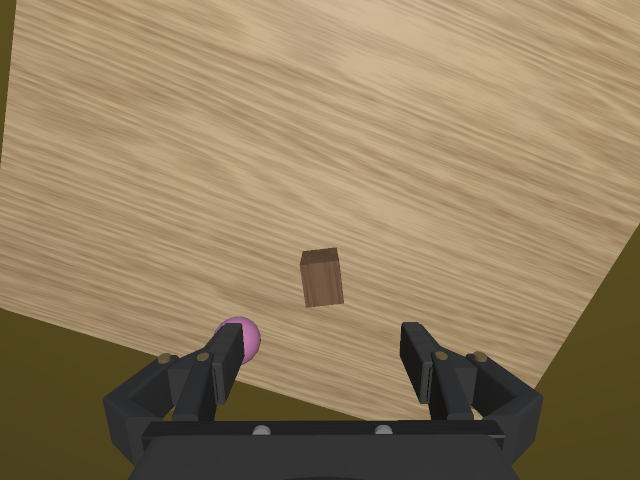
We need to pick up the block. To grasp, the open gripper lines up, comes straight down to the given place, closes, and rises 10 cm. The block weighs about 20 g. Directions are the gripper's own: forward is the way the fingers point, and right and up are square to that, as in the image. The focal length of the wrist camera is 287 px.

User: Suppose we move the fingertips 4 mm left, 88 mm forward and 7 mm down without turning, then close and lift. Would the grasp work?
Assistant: Yes

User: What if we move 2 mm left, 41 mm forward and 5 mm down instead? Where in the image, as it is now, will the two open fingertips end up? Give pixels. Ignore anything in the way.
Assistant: [258, 310] and [379, 310]

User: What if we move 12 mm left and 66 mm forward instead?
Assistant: [250, 287] and [357, 286]
